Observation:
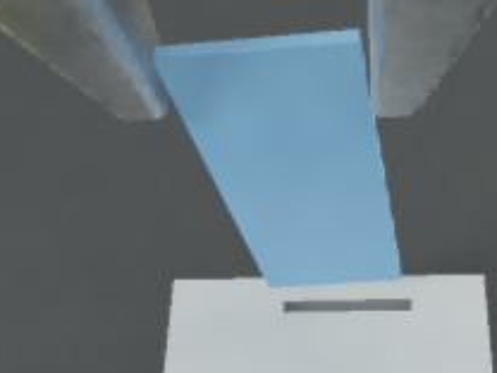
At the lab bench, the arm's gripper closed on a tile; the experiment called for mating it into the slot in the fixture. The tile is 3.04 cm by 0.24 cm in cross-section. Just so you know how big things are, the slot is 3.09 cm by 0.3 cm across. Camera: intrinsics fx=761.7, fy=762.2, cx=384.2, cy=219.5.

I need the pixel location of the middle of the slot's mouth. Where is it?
(347, 305)

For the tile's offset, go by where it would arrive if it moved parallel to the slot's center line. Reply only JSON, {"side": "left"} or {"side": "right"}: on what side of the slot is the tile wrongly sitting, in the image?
{"side": "left"}

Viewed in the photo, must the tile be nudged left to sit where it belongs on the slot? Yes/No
No

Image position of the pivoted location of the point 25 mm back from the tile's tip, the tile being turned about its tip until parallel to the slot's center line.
(329, 231)

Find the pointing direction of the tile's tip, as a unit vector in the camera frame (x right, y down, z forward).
[0.10, 0.51, 0.85]

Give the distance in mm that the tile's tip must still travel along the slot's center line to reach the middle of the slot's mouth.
9 mm

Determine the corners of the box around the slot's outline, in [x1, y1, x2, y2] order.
[282, 298, 412, 312]

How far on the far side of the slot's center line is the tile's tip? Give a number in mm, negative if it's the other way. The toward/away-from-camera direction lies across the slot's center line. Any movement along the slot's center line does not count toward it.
3

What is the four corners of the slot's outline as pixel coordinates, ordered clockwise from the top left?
(283, 301), (412, 298), (412, 310), (282, 312)

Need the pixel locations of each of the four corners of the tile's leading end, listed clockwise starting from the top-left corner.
(270, 279), (401, 270), (401, 280), (269, 288)

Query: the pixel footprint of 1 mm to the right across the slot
4.2

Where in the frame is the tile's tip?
(335, 279)

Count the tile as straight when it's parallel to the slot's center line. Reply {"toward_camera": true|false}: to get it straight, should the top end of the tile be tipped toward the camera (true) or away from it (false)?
{"toward_camera": true}

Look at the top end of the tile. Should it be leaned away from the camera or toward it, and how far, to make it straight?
Toward the camera, 5 degrees

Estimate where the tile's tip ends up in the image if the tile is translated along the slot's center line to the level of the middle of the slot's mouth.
(337, 294)

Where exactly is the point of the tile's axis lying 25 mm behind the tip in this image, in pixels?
(316, 224)

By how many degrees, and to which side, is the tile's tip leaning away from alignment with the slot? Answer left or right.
6 degrees, right

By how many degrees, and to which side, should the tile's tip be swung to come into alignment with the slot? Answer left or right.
6 degrees, left
